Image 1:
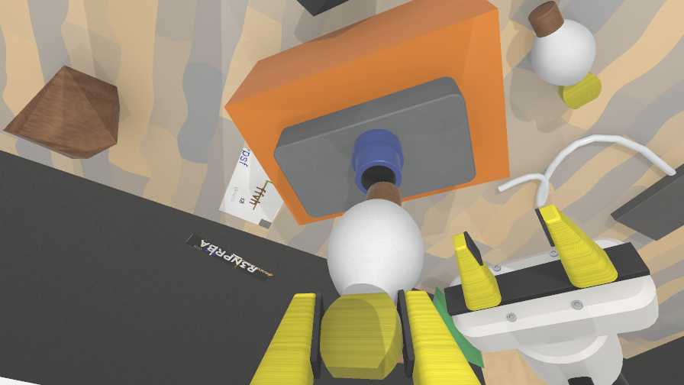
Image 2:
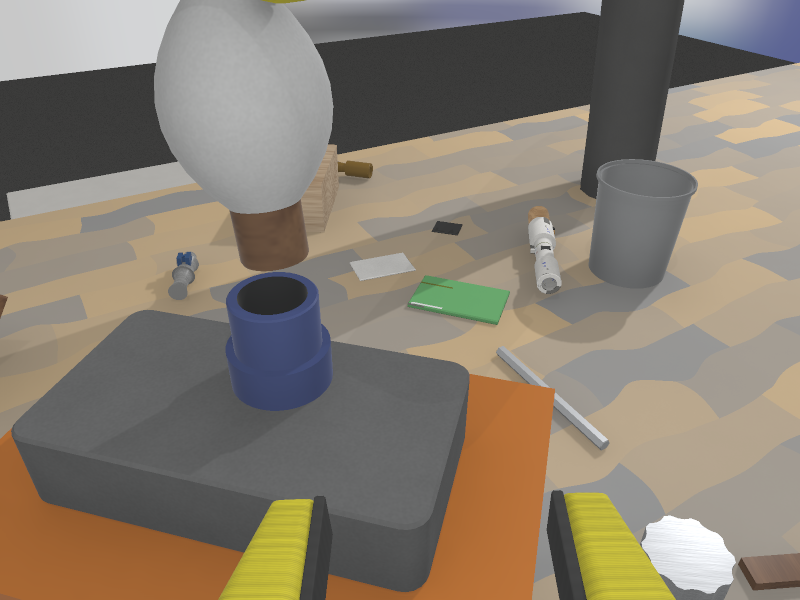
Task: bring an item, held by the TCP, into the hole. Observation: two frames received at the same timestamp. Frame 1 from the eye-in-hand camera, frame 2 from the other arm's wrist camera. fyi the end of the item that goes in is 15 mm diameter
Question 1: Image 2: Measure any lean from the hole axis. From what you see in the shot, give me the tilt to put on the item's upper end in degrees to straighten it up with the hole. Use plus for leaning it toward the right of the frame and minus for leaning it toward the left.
3.6°

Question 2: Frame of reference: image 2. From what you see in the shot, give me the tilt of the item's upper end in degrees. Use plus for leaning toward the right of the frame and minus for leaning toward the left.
-3.6°

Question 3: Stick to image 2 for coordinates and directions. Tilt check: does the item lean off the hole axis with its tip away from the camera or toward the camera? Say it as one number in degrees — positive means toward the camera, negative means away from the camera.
8.0

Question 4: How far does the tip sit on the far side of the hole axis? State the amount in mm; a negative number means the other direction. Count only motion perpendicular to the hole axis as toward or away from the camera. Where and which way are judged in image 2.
-1.7

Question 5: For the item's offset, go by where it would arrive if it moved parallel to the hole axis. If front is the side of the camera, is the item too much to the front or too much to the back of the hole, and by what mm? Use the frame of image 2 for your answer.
Too much to the front, 1.7 mm.
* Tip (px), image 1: [384, 195]
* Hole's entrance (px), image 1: [378, 179]
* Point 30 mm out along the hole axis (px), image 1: [380, 227]
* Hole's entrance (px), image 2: [272, 294]
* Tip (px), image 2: [275, 257]
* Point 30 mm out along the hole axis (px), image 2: [257, 172]
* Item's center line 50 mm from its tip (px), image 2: [228, 8]
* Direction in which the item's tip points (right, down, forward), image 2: [0.09, 0.89, 0.45]
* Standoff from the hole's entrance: 10.6 mm
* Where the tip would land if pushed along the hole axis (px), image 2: [280, 298]
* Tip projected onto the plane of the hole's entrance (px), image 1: [383, 180]
